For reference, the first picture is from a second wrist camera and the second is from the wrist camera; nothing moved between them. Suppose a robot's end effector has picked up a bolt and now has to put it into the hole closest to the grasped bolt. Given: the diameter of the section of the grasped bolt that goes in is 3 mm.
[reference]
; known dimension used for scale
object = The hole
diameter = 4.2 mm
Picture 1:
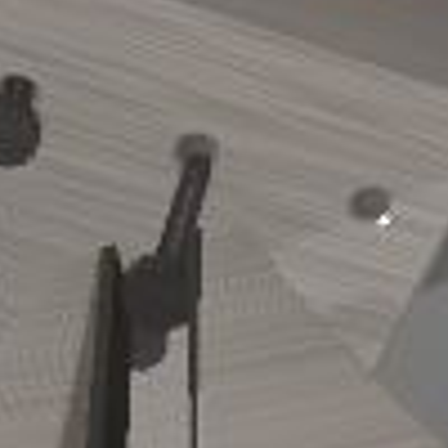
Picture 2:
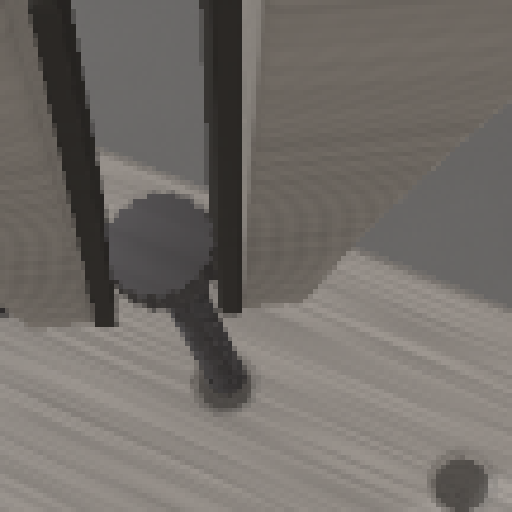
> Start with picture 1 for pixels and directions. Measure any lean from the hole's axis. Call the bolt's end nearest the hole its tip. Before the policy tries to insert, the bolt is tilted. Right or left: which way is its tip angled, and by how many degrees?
Right, 8 degrees
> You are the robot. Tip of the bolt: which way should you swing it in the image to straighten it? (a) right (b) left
b
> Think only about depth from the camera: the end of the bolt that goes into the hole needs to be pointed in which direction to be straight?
Away from the camera
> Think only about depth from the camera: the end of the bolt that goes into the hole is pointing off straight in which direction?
Toward the camera
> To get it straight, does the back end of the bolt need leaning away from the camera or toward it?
Toward the camera
